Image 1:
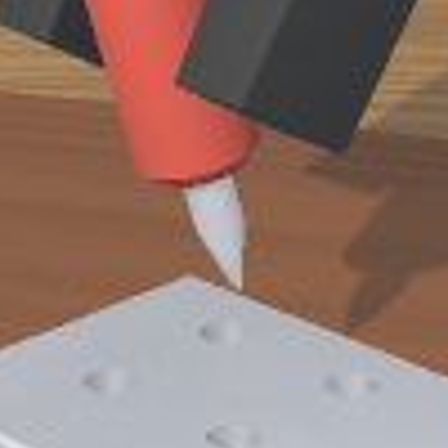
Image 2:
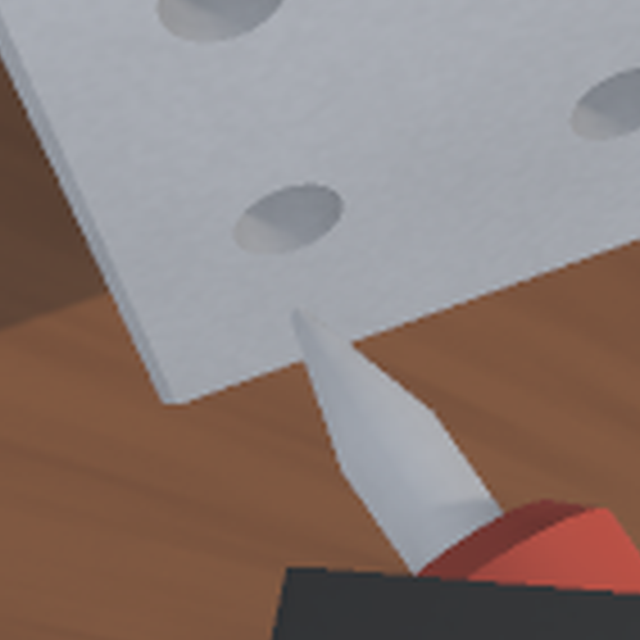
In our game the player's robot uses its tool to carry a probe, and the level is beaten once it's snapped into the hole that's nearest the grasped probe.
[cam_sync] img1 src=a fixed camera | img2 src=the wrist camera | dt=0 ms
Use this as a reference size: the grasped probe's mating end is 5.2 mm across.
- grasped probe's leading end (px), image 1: (238, 287)
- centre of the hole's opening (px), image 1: (225, 333)
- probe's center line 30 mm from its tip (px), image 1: (164, 38)
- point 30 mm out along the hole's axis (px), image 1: (226, 73)
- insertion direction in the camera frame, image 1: [0.04, 0.96, 0.29]
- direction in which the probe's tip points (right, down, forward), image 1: [0.31, 0.91, 0.27]
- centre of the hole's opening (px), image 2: (288, 220)
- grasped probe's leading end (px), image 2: (296, 311)
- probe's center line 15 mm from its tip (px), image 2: (472, 564)
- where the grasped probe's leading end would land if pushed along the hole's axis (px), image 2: (259, 224)
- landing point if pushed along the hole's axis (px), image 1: (238, 330)
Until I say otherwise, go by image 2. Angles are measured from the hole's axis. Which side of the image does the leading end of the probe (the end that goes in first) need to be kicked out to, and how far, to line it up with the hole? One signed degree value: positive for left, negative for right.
-11°
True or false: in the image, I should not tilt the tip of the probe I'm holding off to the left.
True
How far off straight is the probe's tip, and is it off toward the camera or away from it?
10°, toward the camera
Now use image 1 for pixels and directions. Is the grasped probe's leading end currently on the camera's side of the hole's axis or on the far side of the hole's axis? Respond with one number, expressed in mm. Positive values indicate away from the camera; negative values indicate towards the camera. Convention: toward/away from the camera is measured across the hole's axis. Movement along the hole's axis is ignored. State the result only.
1
